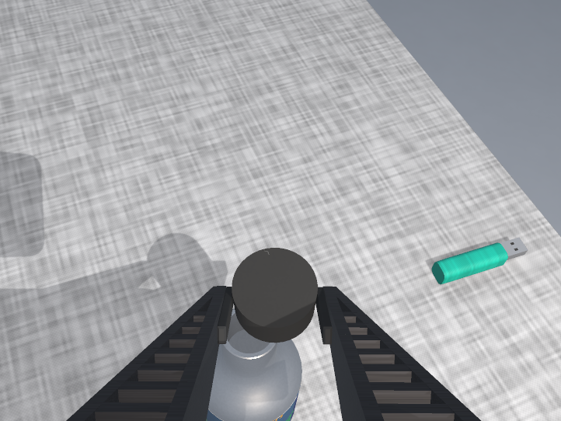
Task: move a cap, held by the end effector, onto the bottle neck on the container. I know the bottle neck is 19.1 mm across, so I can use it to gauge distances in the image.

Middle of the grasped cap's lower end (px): [274, 303]
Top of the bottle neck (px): [249, 330]
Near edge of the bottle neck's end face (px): [247, 358]
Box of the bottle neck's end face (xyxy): [220, 303, 278, 358]
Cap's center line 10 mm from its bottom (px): [274, 291]
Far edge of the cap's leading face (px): [276, 267]
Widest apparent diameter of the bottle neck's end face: 58 px
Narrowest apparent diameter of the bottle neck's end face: 54 px
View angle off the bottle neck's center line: 23°
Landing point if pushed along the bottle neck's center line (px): [271, 331]
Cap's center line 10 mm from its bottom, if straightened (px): [276, 288]
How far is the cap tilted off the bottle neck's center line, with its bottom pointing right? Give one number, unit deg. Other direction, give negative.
2
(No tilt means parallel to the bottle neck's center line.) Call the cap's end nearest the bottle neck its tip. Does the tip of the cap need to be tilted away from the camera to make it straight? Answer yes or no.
no
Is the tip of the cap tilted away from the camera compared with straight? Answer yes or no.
yes
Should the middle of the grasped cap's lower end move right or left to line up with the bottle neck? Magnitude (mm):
Left, 7.3 mm
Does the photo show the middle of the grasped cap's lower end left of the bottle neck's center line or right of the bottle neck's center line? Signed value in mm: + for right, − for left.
7.3
